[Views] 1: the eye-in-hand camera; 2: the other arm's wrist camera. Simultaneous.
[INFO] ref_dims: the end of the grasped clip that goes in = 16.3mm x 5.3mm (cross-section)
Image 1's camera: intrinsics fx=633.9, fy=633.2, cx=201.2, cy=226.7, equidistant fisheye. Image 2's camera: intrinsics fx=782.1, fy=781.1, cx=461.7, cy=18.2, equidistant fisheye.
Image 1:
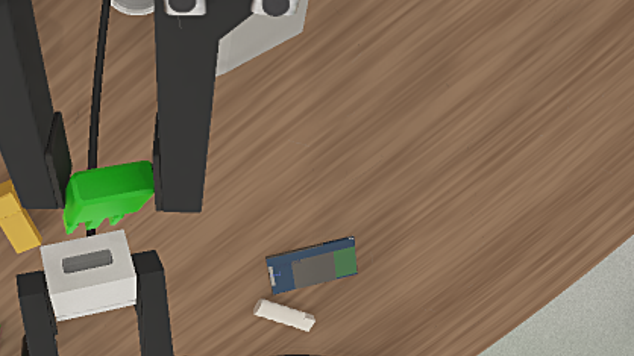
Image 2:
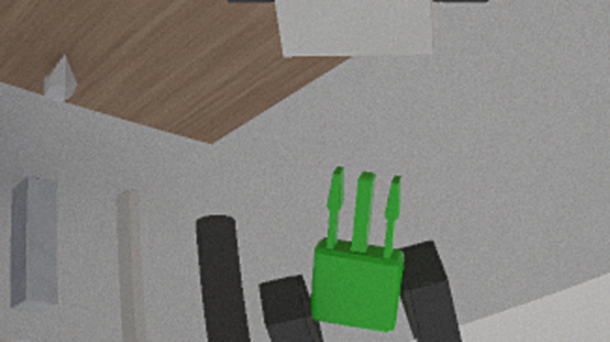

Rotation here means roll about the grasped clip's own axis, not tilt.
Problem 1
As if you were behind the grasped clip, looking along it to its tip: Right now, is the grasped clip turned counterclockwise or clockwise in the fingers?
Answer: counterclockwise
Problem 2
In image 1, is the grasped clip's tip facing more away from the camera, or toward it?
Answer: away
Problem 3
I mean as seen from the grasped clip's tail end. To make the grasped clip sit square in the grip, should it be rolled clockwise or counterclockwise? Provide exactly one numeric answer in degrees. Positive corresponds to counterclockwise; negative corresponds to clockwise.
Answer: -17
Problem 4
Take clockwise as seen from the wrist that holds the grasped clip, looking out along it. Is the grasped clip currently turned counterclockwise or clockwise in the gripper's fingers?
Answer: counterclockwise
